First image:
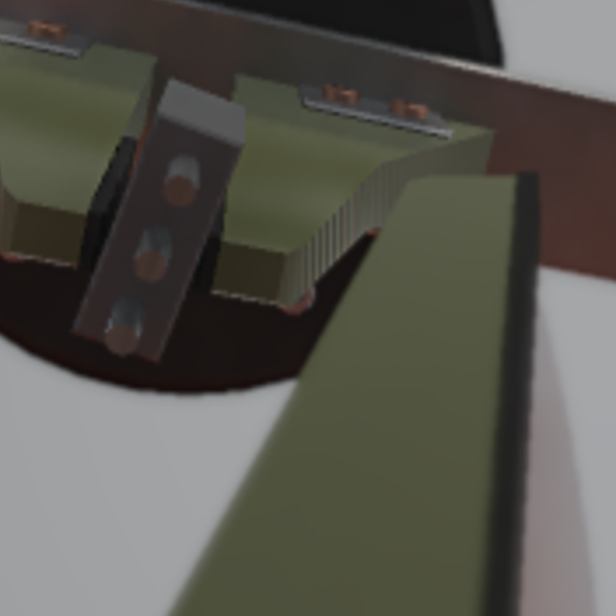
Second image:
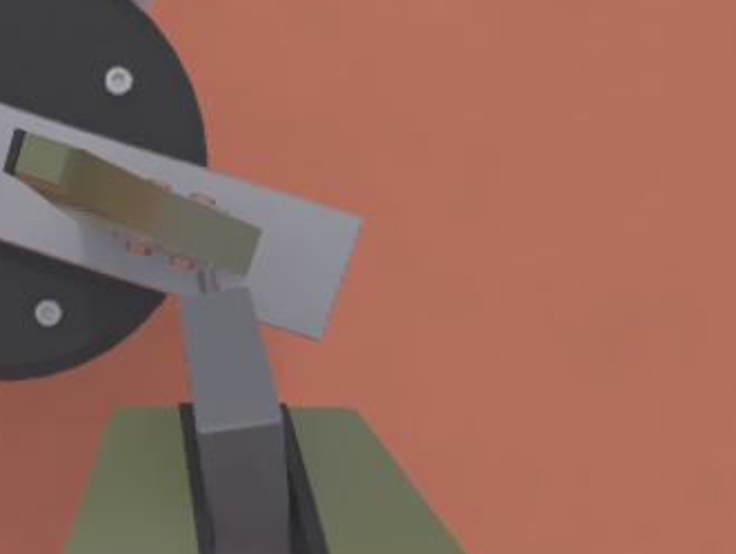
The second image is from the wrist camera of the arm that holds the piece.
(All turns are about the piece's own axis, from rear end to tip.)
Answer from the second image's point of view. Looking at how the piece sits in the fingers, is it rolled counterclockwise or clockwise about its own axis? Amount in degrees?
10° counterclockwise
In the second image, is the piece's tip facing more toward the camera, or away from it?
Away
